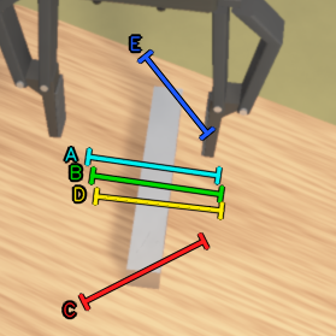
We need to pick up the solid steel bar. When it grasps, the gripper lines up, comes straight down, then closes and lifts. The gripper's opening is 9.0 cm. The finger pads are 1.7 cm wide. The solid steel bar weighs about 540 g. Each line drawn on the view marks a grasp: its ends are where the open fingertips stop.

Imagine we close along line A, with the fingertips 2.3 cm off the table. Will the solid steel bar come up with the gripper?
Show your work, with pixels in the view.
Open fingertips: (88, 156) and (218, 175)
Way in: clear.
Between the pads: nothing. They close 0.3 cm short of it.
Answer: No
